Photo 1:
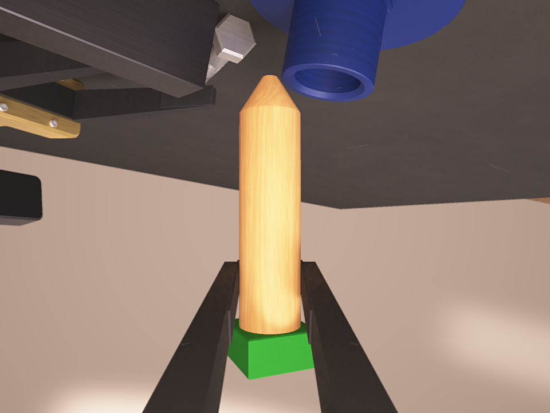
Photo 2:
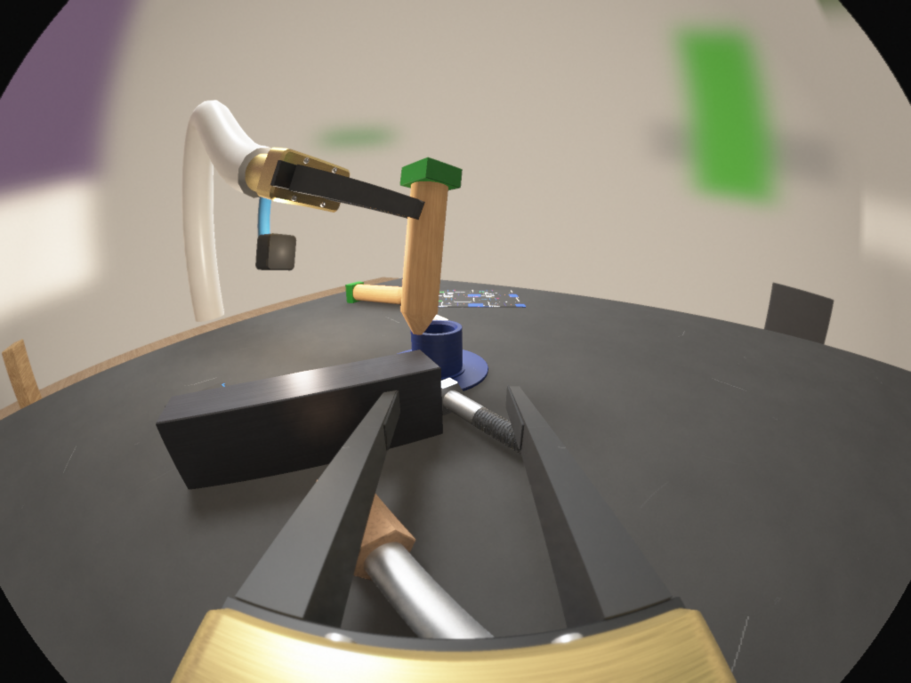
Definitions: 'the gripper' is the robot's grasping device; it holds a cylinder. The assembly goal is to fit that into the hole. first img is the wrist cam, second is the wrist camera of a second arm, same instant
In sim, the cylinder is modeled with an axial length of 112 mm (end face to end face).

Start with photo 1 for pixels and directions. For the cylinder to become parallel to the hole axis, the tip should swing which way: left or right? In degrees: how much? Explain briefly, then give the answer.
Tip at [269, 77]
50 mm back along its center line: [269, 203]
If it were straight, that would be at [247, 200]
The difference has a component of 21.9 px right
At about 2.52 px/mm, that's 21.9 / 2.52 = 8.7 mm
Its back end leans asin(8.7 / 50) = 10° that way, so its tip points left
Answer: Right, 10°
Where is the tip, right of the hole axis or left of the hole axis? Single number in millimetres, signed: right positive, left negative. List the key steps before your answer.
Tip at [269, 77], hole at [326, 85]
Gap along the axis ≈ 1.7 mm
Pushed straight in, it lands at [270, 73]
Its miss has a component of 56.8 px left
Scale that way ≈ 2.49 px/mm
Offset = 56.8 / 2.49 = 22.8 mm
Answer: -22.8
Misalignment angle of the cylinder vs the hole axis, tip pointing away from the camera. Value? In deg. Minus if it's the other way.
-1
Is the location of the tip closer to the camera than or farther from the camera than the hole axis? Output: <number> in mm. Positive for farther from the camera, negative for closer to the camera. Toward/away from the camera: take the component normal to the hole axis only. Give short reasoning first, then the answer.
Photo 1: tip at [269, 77], hole at [326, 85]
Photo 2: tip at [417, 333], hole at [436, 326]
Let g be the gap along the axis, d the offset away from photo 1's camera, and s the offset to the right in photo 1
s ≈ -22.9 mm
In photo 1 it looks 0.2 mm out along the axis: 0.93 g + 0.36 d + 0.03 s = 0.2
In photo 2 it looks -12.5 mm across the axis (right is positive): 0.88 d + 0.47 s = -12.5
Solving: g = 1.7 mm, d = -2.0 mm
Answer: -2.0
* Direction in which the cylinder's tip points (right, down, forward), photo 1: [0.00, -1.00, 0.02]
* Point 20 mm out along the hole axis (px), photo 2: [435, 299]
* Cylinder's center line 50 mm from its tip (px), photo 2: [423, 257]
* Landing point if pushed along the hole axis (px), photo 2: [417, 336]
